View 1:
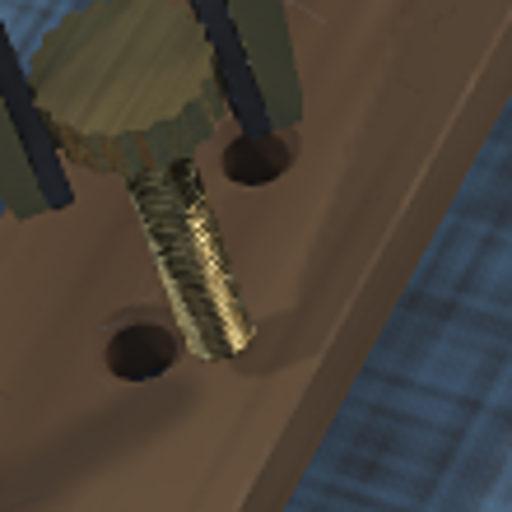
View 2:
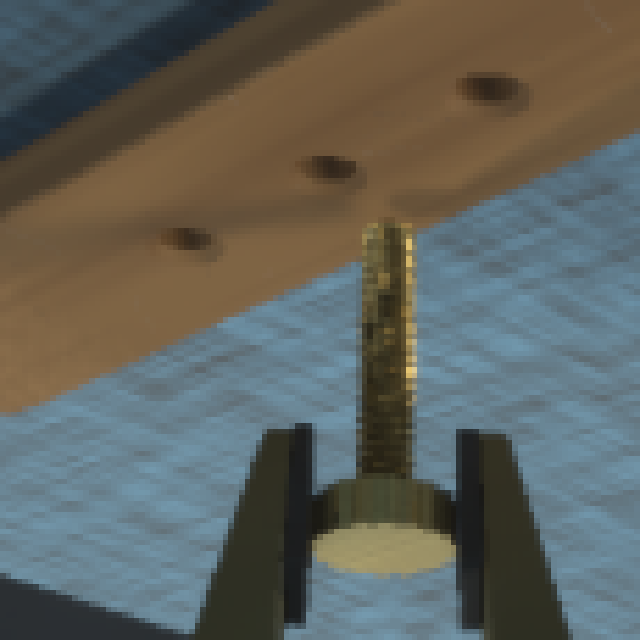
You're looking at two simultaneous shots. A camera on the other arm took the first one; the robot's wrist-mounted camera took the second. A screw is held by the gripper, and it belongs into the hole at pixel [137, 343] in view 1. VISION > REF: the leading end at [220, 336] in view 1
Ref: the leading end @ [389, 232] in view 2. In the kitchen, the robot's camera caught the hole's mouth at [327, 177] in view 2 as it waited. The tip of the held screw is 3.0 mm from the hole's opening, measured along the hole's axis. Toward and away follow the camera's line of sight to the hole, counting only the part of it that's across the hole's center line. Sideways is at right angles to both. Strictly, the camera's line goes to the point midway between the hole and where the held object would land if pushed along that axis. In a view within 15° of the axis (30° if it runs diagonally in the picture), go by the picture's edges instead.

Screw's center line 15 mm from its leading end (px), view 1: [171, 202]
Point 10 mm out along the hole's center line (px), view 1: [102, 258]
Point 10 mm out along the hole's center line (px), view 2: [322, 280]
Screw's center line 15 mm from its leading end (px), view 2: [386, 390]
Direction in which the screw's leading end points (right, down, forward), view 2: [0.02, -0.80, 0.60]
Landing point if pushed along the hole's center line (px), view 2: [389, 202]
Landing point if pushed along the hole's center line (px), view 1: [229, 361]

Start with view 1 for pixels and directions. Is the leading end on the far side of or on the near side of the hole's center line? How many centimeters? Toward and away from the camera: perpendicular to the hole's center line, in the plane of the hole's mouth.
0.43 cm to the near side

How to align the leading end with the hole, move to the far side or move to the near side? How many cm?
0.43 cm to the far side

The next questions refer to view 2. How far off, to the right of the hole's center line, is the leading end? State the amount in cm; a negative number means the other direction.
0.56
